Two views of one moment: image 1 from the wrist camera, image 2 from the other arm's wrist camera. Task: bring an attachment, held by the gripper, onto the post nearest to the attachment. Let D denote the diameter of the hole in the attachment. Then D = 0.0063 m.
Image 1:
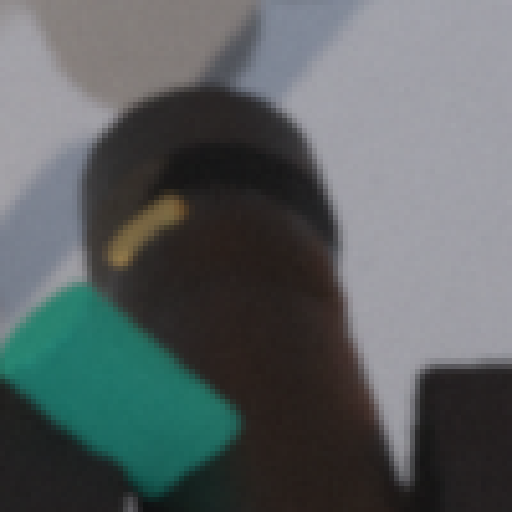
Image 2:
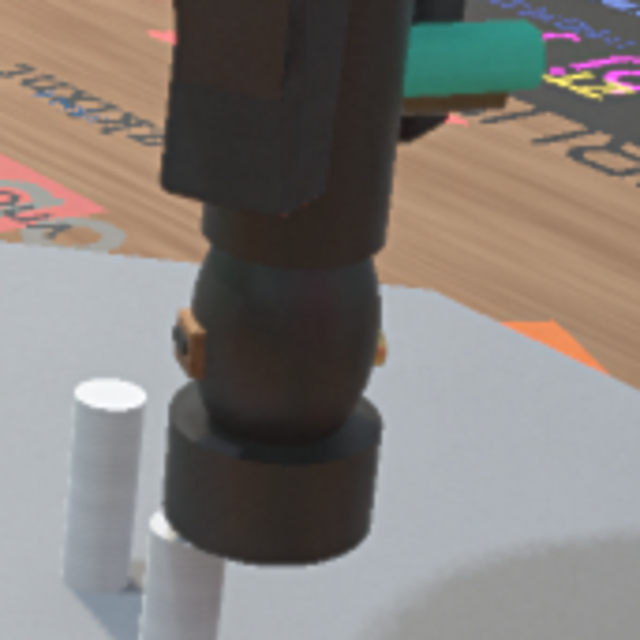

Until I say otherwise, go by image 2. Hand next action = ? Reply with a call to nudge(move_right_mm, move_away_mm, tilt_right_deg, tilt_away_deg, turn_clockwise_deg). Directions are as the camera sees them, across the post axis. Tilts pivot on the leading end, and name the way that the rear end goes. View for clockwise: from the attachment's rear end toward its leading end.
nudge(-5.5, 1.4, 1, 3, 0)
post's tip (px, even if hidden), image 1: [209, 249]
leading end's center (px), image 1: [200, 191]
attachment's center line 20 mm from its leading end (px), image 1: [235, 354]
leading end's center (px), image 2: [265, 516]
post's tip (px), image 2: [189, 525]
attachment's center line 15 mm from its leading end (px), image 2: [282, 336]
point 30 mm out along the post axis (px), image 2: [228, 154]
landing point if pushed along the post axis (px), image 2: [262, 543]
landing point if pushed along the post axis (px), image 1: [198, 175]
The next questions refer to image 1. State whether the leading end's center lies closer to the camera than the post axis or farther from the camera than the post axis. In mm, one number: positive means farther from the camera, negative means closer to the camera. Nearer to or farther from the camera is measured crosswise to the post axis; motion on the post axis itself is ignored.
-6
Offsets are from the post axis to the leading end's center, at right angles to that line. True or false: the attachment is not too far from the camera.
True
